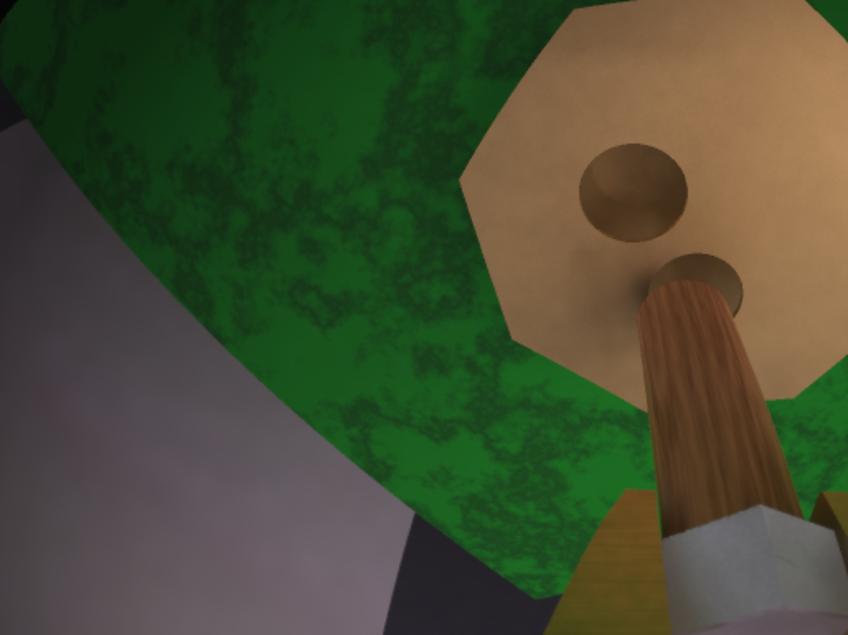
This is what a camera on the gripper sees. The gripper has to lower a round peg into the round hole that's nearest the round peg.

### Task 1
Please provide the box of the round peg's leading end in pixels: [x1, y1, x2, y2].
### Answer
[642, 282, 722, 349]

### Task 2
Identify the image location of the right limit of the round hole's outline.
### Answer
[742, 286]

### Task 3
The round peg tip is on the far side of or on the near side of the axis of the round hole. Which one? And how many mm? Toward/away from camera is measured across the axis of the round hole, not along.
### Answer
3 mm to the far side

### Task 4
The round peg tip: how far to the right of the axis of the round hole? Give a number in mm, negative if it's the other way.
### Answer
-6

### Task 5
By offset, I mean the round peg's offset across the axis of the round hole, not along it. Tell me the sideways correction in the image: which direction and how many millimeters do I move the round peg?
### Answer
Right, 6 mm

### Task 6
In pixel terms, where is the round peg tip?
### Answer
[682, 317]

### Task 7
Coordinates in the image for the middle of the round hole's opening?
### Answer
[696, 296]

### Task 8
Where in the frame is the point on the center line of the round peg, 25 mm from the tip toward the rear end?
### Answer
[694, 361]

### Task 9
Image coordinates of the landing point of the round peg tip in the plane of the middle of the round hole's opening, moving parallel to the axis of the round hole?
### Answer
[680, 308]

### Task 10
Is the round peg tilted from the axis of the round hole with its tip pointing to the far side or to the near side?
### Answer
Near side

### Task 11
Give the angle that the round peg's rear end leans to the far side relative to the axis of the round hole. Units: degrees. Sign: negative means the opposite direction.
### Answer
+2.4

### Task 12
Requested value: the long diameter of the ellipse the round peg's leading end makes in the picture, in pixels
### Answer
80

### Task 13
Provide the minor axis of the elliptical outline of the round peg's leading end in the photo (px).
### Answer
66

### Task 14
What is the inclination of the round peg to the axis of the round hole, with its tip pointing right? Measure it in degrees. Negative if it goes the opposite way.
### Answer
-1.2

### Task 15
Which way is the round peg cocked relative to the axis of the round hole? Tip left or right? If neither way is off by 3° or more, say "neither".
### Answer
neither

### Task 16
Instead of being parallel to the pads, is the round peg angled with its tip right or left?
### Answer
Left
